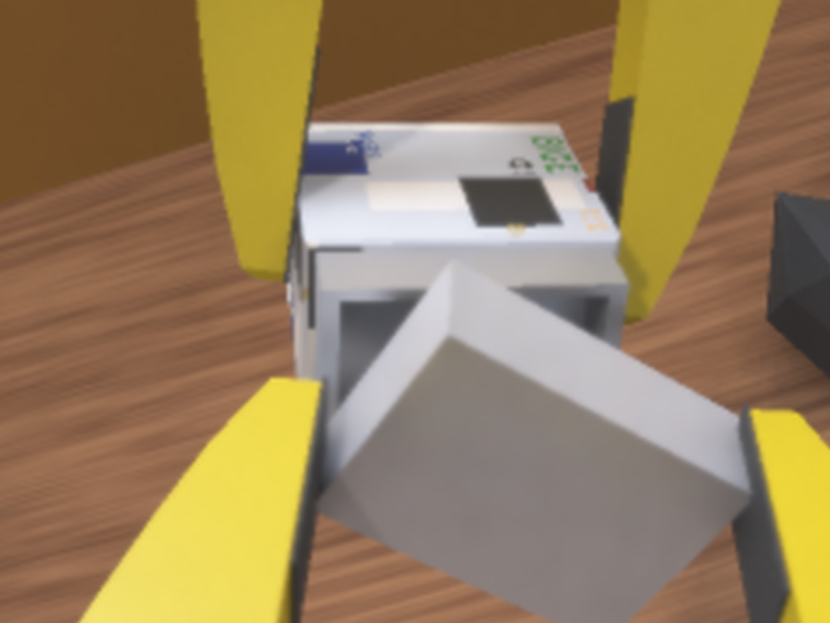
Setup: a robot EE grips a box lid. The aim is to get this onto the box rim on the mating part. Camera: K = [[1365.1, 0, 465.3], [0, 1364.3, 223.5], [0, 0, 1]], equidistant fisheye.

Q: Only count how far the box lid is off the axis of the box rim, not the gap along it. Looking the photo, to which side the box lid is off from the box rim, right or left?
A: Right

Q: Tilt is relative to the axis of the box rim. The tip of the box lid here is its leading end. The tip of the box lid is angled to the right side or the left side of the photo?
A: It is angled to the right side.

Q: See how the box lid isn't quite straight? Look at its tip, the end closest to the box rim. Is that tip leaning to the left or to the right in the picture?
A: Right

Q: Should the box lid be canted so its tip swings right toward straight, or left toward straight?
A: Left

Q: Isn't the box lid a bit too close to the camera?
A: No

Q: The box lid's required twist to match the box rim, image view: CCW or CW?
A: CCW

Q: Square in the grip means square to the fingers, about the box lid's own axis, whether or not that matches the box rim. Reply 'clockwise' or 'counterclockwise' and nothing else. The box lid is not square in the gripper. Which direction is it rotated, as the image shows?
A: clockwise
